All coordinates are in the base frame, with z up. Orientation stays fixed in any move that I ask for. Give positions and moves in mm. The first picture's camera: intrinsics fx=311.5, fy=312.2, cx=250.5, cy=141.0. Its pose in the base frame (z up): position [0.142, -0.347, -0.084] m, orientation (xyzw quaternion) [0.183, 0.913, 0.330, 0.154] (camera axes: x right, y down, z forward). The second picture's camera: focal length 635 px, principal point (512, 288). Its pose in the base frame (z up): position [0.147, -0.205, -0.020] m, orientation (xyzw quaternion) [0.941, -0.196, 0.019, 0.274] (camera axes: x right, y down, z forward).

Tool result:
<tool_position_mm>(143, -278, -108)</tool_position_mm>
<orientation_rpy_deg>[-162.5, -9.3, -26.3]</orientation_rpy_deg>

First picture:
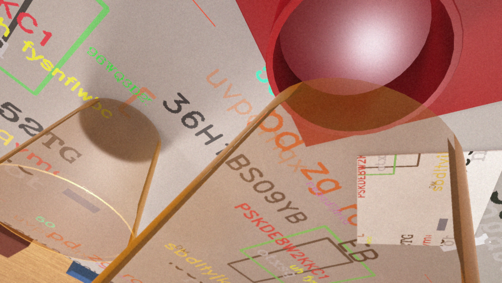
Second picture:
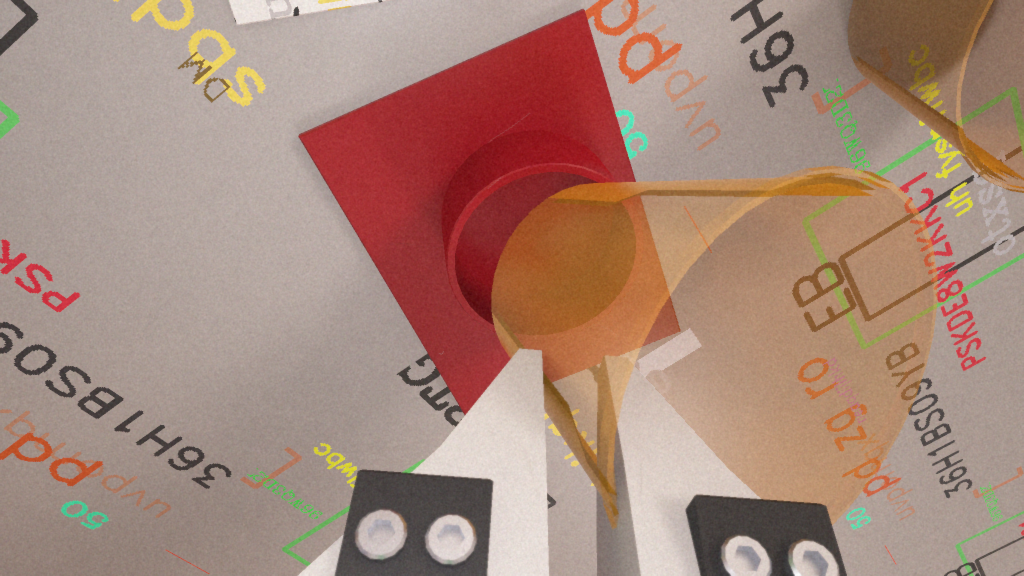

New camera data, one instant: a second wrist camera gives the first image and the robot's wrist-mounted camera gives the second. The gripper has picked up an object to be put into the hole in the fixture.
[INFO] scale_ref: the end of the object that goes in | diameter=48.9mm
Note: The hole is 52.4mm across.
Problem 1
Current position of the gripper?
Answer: (143, -278, -108)
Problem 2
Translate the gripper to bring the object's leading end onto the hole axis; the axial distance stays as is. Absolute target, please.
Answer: (137, -285, -108)
